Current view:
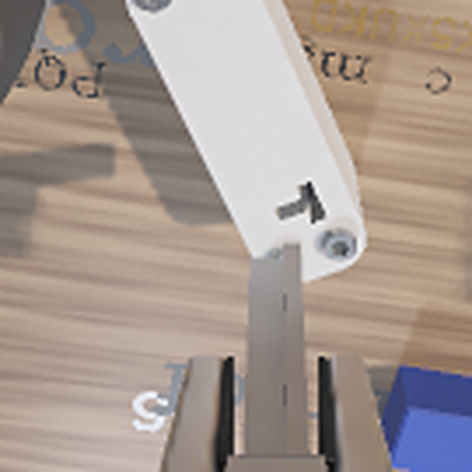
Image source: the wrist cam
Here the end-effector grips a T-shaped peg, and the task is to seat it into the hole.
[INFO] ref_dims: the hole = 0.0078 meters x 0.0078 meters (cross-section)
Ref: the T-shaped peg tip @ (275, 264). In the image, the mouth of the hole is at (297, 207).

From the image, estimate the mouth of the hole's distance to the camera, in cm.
15.4 cm

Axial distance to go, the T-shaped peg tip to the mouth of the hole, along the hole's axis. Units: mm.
17.3 mm

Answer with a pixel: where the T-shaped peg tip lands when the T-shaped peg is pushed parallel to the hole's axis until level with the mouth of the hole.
(274, 197)

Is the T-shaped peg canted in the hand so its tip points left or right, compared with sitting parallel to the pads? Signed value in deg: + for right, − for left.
0

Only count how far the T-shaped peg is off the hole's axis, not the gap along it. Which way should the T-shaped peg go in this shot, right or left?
It should go right.

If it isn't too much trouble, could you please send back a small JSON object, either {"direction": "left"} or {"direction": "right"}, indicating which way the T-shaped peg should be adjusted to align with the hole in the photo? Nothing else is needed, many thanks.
{"direction": "right"}

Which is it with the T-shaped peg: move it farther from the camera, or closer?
Move it farther from the camera, 2.1 mm.

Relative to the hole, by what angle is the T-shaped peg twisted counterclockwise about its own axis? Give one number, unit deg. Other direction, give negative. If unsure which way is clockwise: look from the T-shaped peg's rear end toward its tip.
-22

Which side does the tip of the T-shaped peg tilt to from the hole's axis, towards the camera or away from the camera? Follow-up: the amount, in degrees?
0°
